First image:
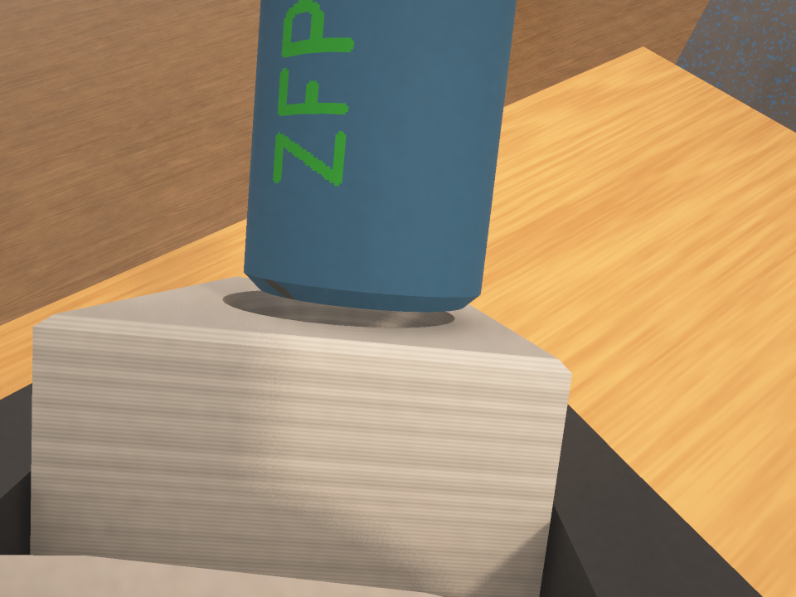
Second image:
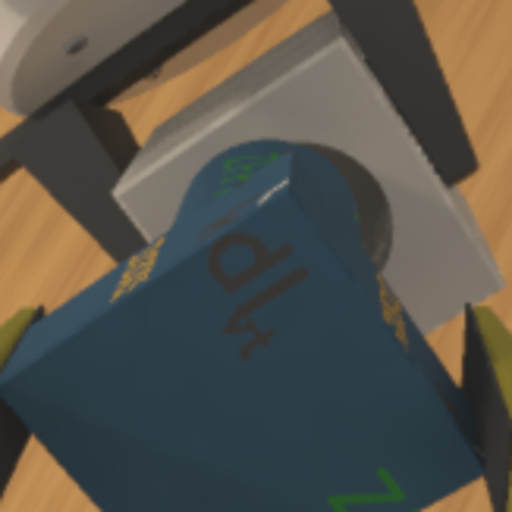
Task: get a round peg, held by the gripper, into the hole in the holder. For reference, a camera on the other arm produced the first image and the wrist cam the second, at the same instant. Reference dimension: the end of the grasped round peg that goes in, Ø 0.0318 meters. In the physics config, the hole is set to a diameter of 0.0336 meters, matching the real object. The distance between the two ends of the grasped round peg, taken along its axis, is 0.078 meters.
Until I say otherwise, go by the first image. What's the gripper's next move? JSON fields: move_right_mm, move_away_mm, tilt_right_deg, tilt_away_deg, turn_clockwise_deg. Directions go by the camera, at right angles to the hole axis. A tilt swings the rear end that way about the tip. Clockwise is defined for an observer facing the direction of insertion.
{"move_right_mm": -2.8, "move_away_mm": 5.2, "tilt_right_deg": 0, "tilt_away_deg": 0, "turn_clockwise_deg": 0}
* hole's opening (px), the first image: [342, 305]
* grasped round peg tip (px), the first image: [363, 294]
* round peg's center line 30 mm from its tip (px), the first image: [384, 68]
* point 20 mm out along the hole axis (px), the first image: [354, 169]
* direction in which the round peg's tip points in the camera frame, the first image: [-0.10, 0.99, 0.11]
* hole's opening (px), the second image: [300, 232]
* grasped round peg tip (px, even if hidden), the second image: [269, 223]
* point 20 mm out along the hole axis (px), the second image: [298, 269]
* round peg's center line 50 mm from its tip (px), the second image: [254, 333]
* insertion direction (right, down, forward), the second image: [0.00, -0.43, 0.90]
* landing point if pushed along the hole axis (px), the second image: [270, 219]
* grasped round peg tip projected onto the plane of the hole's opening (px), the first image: [361, 312]
